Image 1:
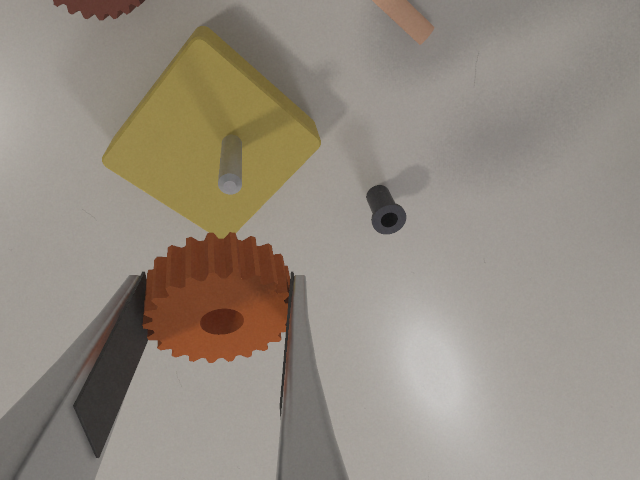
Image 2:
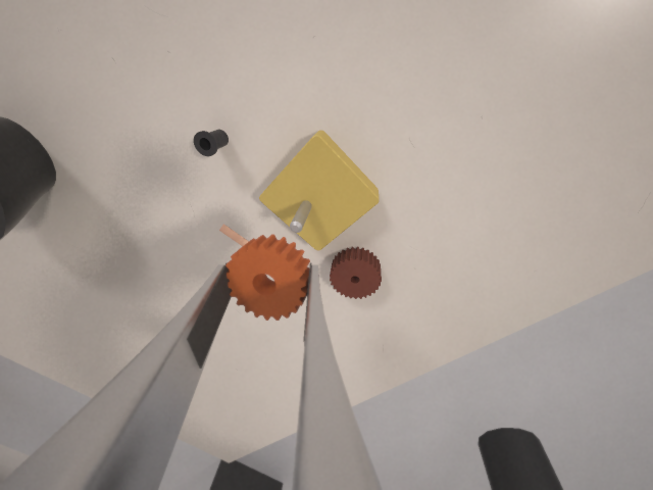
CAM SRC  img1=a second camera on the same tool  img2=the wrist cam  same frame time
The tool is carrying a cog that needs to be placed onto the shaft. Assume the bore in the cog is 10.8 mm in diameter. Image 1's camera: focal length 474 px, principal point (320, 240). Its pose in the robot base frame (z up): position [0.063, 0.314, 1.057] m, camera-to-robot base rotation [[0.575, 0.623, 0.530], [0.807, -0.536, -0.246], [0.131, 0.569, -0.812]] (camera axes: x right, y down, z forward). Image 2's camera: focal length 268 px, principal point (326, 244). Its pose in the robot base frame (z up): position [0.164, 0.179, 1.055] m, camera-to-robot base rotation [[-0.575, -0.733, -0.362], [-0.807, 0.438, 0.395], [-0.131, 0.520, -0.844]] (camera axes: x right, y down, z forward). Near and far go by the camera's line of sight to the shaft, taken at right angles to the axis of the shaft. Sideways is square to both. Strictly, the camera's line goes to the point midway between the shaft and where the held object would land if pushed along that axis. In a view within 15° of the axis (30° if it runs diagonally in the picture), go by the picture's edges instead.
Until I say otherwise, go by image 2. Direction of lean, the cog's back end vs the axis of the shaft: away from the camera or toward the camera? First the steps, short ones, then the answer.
Leading end at (275, 271)
10 mm back along its center line: (267, 281)
If it were straight, that would be at (268, 284)
The difference has a component of 2.1 px toward the camera
At about 1.66 px/mm, that's 2.1 / 1.66 = 1.3 mm
Its back end leans asin(1.3 / 10) = 7° that way, so its leading end points away from the camera
Answer: Toward
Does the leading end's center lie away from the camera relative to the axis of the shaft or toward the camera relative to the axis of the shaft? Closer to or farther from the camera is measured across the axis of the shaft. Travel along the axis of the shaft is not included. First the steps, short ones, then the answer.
Image 2: leading end at (275, 271), shaft at (295, 228)
Image 1: leading end at (220, 282), shaft at (229, 186)
Let g be the gap along the axis, d the offset away from image 2's camera, and s the offset to the right in image 2
s ≈ 0.4 mm
In image 2 it looks 22.5 mm out along the axis: 0.52 g + 0.85 d = 22.5
In image 1 it looks 25.6 mm out along the axis: 0.48 g - 0.84 d - 0.26 s = 25.6
Solving: g = 48.2 mm, d = -3.0 mm
Answer: Toward
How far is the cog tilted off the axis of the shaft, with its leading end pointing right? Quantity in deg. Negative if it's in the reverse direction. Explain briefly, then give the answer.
Leading end at (275, 271)
10 mm back along its center line: (267, 281)
If it were straight, that would be at (268, 284)
The difference has a component of 2.9 px left
At about 2.28 px/mm, that's 2.9 / 2.28 = 1.3 mm
Its back end leans asin(1.3 / 10) = 7° that way, so its leading end points right
Answer: 7
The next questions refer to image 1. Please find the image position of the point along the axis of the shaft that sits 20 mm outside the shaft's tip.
(228, 217)
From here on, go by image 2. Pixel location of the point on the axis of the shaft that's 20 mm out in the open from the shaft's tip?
(287, 244)
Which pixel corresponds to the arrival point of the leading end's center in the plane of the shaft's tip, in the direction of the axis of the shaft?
(297, 224)
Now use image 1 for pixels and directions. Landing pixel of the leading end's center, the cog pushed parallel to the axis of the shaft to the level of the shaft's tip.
(225, 193)
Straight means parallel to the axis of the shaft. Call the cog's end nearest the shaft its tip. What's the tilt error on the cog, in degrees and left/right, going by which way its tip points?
5° left
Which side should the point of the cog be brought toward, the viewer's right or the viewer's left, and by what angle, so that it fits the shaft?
The viewer's right, 5°
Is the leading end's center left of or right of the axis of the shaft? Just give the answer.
Left
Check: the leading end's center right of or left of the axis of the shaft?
Left
